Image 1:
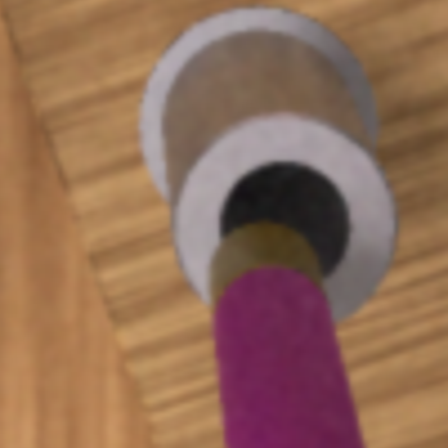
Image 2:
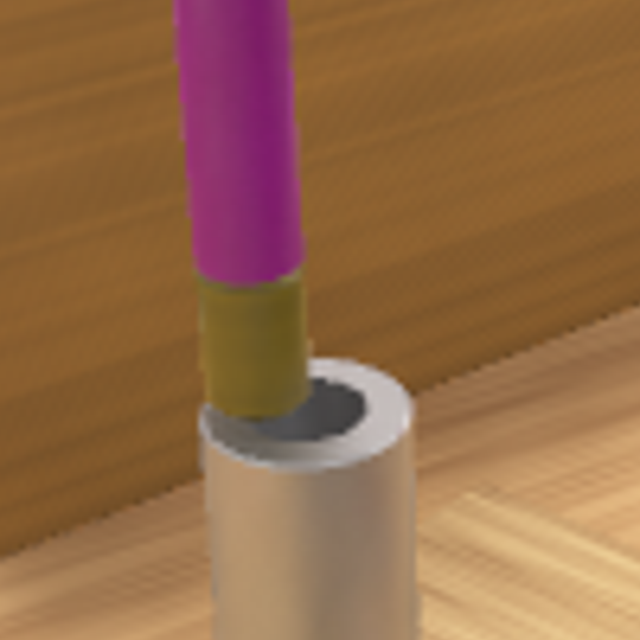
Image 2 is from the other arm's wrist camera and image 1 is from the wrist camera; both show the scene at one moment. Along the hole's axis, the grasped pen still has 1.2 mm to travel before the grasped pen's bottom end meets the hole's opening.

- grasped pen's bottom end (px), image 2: (259, 400)
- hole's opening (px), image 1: (284, 226)

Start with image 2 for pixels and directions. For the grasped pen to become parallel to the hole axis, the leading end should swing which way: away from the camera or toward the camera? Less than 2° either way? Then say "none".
none
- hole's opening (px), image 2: (306, 409)
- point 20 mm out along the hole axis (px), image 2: (296, 202)
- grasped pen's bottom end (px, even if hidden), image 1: (263, 275)
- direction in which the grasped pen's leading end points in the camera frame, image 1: [0.03, -0.02, 1.00]
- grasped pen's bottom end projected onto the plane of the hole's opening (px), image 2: (260, 412)
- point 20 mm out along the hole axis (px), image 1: (303, 296)
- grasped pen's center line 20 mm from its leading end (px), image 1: (277, 351)
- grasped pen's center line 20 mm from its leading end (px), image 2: (244, 190)
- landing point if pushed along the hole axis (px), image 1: (262, 271)
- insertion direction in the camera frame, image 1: [0.02, -0.01, 1.00]
